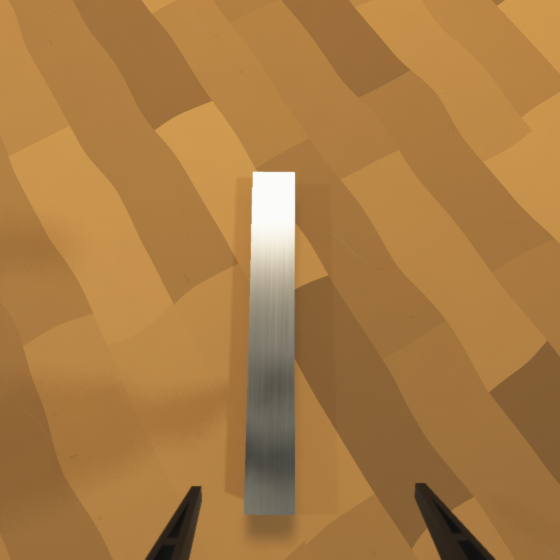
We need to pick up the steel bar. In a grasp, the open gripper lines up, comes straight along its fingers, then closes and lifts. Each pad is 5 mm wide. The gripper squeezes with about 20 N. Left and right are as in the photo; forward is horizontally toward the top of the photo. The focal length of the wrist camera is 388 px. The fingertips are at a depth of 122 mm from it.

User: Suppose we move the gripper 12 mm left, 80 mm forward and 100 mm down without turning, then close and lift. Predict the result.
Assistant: It's held firmly, and lifts cleanly.

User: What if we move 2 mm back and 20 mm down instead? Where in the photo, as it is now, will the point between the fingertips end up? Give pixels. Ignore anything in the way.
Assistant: (304, 483)

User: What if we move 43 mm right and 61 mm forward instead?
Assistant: (428, 299)

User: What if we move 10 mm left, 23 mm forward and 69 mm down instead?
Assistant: (276, 401)

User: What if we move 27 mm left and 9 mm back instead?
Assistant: (221, 523)

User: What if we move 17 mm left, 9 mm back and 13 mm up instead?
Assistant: (250, 543)

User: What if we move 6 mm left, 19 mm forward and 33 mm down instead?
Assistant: (287, 418)

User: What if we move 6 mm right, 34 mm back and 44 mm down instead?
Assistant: (317, 551)

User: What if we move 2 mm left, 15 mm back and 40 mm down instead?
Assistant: (296, 504)
